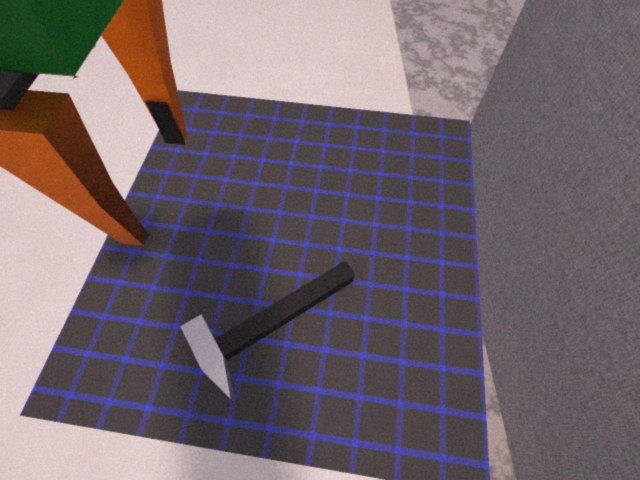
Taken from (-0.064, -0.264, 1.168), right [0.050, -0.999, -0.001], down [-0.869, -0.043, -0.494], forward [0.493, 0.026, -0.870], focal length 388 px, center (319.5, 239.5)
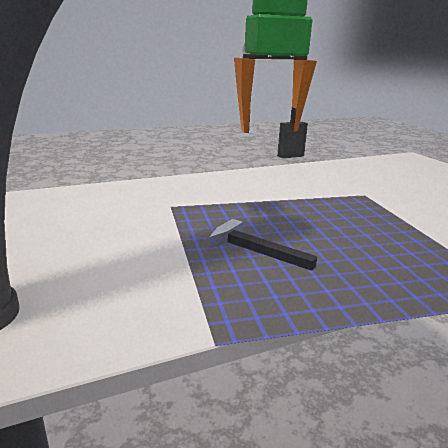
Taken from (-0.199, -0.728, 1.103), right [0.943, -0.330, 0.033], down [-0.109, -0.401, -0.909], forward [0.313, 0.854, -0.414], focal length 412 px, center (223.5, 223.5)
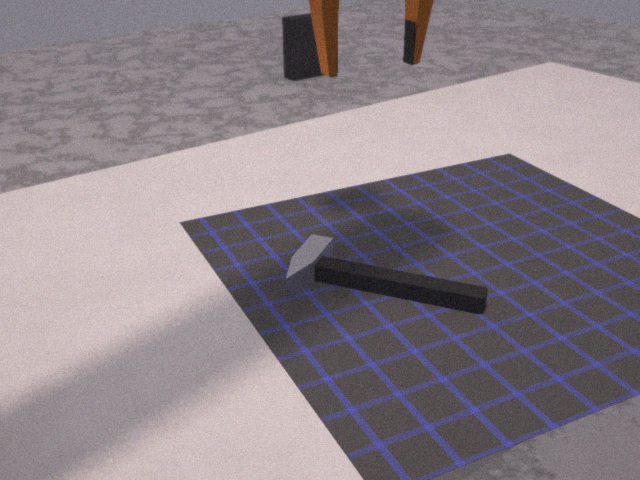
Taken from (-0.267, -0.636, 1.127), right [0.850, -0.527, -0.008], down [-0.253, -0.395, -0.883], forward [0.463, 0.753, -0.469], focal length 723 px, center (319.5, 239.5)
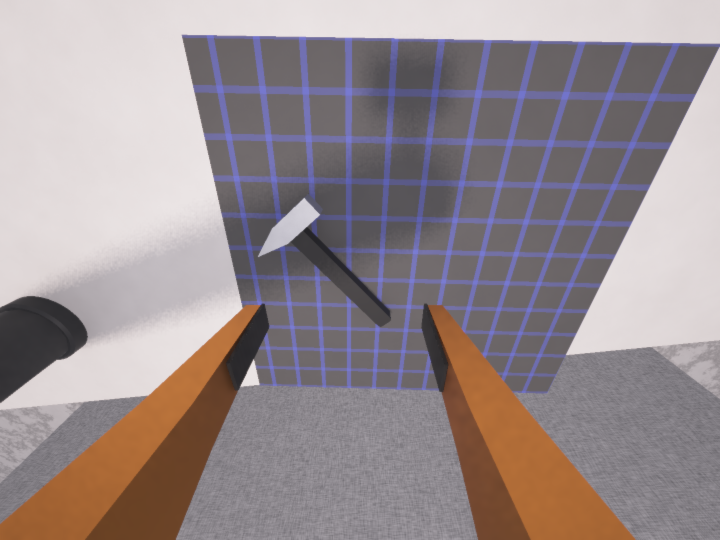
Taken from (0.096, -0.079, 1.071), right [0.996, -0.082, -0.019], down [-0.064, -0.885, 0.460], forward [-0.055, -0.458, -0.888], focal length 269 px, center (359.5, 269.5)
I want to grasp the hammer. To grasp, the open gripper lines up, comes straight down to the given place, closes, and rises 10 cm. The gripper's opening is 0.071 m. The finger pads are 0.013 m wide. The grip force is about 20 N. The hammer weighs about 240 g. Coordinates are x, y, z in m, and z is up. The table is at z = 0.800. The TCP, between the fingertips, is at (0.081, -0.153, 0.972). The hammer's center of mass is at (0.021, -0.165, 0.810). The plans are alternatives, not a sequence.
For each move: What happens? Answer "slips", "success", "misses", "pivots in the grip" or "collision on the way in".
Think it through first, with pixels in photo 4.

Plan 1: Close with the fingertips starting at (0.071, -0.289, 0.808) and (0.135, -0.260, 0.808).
Open fingertips: (357, 323) and (410, 300)
Their height above the table: 0.008 m
Way in: clear.
The fingers overlap it by 0.008 m from their tips.
Width at the pads: 0.021 m
Once gripped, the pads press on it about 5° from head-on.
Weight: about 240 g
Center of mass: (297, 231), 0.136 m horizontally from the middle of where it's gripped
That's more twist than the pads can resist.
Answer: pivots in the grip

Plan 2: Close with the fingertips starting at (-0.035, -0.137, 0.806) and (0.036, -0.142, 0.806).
Open fingertips: (238, 207) and (309, 207)
Their height above the table: 0.006 m
Way in: a finger hits the hammer at (307, 217).
Answer: collision on the way in

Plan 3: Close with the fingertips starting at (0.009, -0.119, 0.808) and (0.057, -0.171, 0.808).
Open fingertips: (277, 185) and (334, 233)
Their height above the table: 0.008 m
Way in: clear.
The fingers overlap it by 0.013 m from their tips.
Width at the pads: 0.021 m
Once gripped, the pads press on it head-on.
Weight: about 240 g
Center of mass: (297, 231), 0.024 m horizontally from the middle of where it's gripped
The pads can hold that.
Answer: success

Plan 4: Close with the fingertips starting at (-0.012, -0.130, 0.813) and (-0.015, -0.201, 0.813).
Open fingertips: (257, 199) and (270, 265)
Their height above the table: 0.013 m
Way in: clear.
The fingers overlap it by 0.008 m from their tips.
Width at the pads: 0.019 m
Once gripped, the pads press on it about 15° from head-on.
Weight: about 240 g
Center of mass: (297, 231), 0.036 m horizontally from the middle of where it's gripped
The pads can hold that.
Answer: success

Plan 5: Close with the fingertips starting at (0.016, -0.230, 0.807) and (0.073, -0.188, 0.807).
Open fingertips: (305, 284) and (350, 247)
Their height above the table: 0.007 m
Way in: clear.
The fingers overlap it by 0.009 m from their tips.
Width at the pads: 0.018 m
Once gripped, the pads press on it head-on.
Weight: about 240 g
Center of mass: (297, 231), 0.050 m horizontally from the middle of where it's gripped
The pads can hold that.
Answer: success
